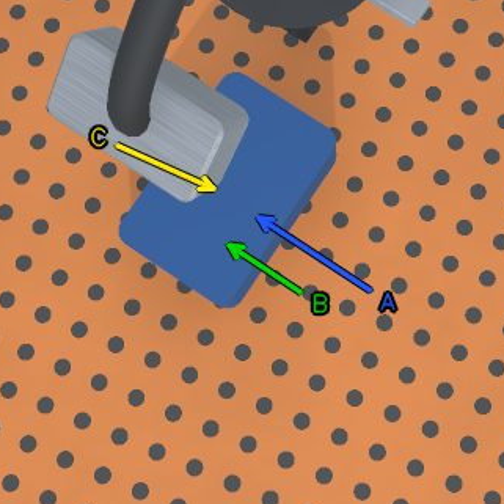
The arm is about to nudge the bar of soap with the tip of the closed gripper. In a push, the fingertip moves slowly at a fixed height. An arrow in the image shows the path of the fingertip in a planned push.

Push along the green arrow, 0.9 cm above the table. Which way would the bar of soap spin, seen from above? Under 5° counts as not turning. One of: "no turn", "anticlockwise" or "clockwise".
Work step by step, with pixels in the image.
The push goes from [300, 292] to [229, 245].
In the image, it goes mostly left.
The center of mass is at [231, 191].
The push's line passes below the center of mass.
Pushing left, below the center of mass, turns it clockwise.
Answer: clockwise
